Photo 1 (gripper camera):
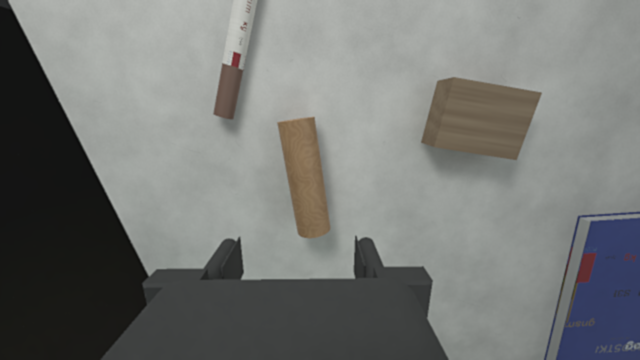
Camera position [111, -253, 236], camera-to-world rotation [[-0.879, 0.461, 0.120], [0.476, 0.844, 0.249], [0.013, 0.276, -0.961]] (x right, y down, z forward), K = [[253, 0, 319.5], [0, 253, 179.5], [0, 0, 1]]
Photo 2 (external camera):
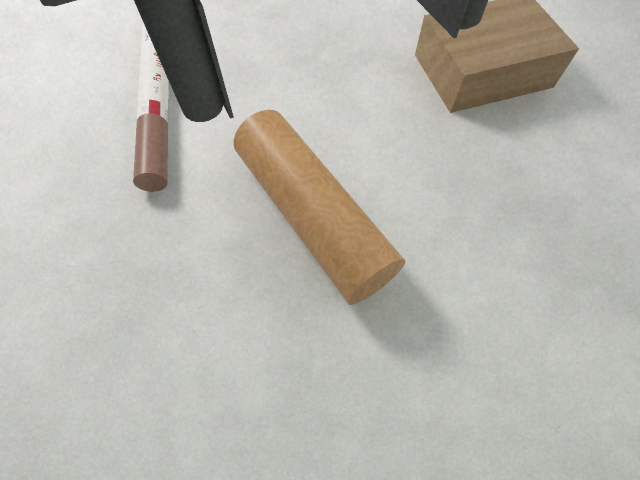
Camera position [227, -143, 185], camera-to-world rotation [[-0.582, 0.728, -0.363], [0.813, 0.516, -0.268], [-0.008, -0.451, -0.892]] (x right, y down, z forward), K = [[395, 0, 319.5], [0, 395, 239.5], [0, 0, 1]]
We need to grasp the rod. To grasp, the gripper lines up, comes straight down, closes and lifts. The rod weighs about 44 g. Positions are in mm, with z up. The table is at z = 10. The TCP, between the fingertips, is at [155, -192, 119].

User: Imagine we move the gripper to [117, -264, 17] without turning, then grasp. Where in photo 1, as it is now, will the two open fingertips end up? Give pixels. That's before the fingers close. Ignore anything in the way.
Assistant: [268, 99] and [339, 99]

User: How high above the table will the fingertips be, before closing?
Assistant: 7 mm

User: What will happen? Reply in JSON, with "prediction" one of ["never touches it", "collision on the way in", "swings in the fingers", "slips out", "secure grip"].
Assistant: {"prediction": "never touches it"}

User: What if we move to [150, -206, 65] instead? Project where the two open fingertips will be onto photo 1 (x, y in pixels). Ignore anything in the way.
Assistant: [258, 194] and [341, 193]

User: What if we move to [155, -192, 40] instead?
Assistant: [269, 201] and [340, 200]
